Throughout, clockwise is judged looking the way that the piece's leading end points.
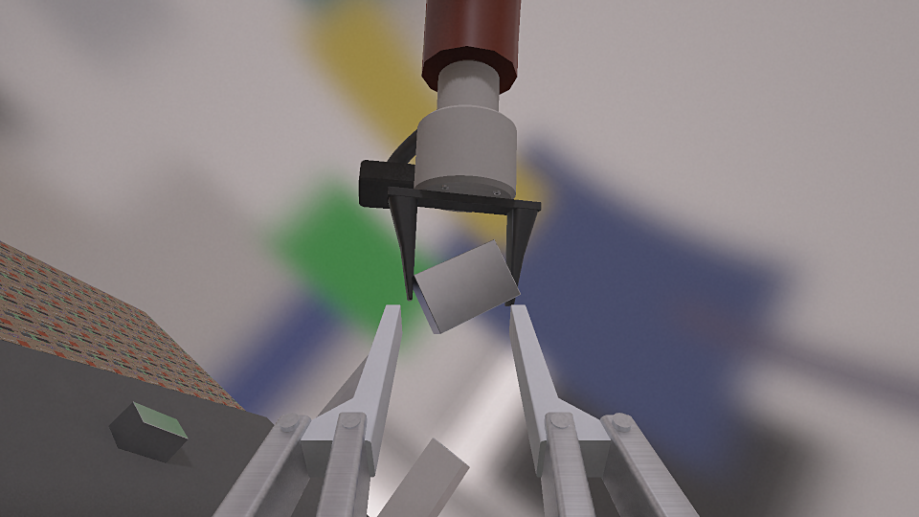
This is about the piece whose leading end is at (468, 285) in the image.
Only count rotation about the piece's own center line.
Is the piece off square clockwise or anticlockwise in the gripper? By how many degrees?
28° clockwise

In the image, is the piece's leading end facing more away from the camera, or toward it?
toward

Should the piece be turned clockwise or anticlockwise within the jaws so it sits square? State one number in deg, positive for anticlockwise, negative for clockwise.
+28
